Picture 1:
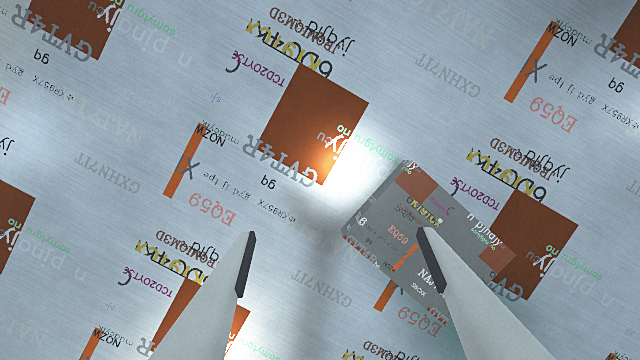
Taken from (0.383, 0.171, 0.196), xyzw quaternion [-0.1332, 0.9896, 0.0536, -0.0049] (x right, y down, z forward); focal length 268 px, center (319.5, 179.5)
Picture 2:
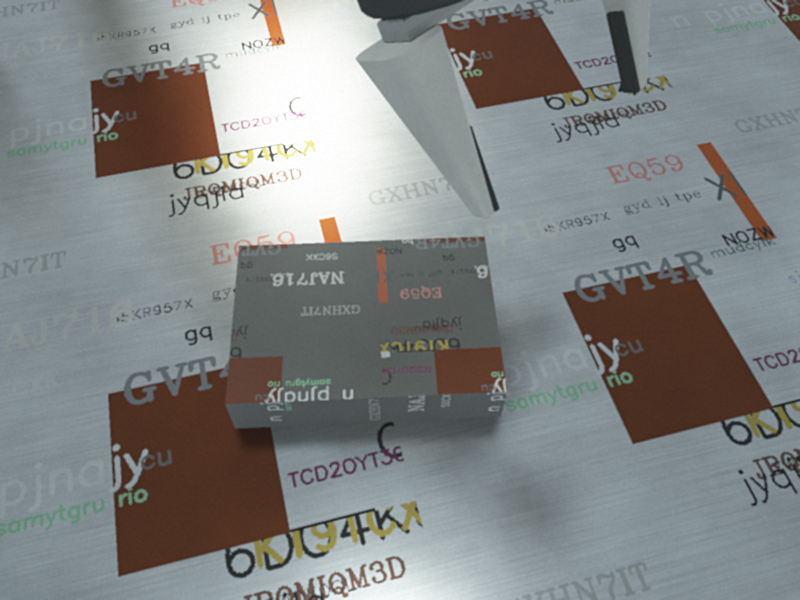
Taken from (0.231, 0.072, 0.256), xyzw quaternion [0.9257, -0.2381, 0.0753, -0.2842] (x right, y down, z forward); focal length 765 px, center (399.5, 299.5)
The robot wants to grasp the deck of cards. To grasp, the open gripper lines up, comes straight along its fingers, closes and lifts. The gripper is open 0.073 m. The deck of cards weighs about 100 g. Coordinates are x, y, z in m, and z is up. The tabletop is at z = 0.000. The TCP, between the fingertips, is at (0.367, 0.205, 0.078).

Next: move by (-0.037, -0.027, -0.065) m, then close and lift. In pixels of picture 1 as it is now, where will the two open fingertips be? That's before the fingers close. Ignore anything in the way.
(340, 182) and (446, 179)

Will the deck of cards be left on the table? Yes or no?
Yes

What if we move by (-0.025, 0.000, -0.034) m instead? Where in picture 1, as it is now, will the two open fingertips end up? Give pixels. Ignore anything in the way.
(310, 227) and (436, 224)

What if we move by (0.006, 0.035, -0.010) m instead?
(232, 290) and (376, 287)

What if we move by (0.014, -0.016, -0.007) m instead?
(239, 190) and (394, 186)

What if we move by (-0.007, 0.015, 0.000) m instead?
(262, 268) and (421, 265)

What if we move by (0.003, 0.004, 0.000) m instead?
(247, 241) and (407, 237)

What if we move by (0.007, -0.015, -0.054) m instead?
(270, 184) and (383, 181)

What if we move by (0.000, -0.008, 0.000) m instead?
(260, 217) and (422, 213)

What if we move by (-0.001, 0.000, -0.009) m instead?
(261, 229) and (411, 226)
